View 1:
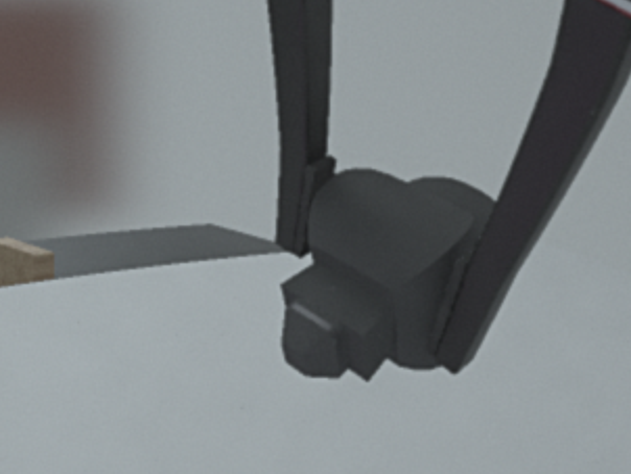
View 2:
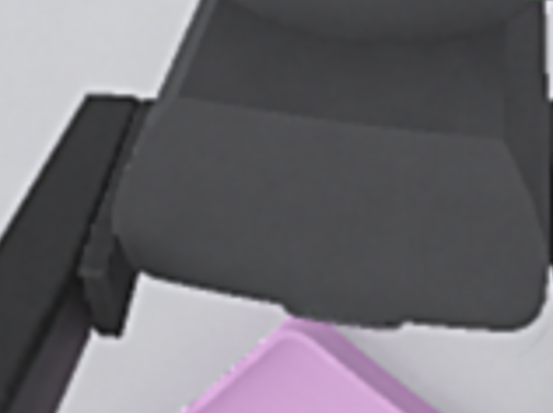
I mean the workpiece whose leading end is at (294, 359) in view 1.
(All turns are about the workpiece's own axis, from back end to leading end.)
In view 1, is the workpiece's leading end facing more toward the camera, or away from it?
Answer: Toward

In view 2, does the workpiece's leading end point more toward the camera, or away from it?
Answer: Away

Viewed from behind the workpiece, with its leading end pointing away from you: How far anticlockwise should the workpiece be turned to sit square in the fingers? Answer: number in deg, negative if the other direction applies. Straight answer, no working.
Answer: 9
